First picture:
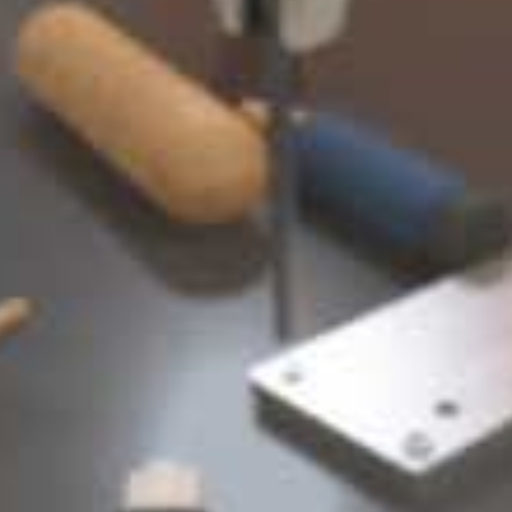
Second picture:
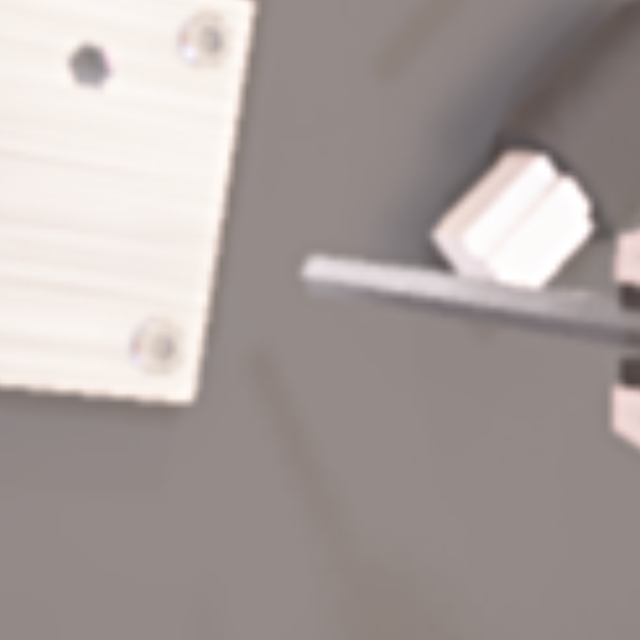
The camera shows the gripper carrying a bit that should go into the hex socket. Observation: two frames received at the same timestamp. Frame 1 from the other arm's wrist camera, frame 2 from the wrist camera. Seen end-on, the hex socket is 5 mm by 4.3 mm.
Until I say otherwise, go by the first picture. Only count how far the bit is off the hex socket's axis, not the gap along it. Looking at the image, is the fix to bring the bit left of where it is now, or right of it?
The fix is to bring it right.
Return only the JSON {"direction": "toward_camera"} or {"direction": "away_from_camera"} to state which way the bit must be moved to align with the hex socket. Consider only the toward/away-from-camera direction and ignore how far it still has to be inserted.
{"direction": "away_from_camera"}
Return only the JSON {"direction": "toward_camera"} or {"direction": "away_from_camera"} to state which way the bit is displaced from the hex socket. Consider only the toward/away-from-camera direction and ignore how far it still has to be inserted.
{"direction": "toward_camera"}
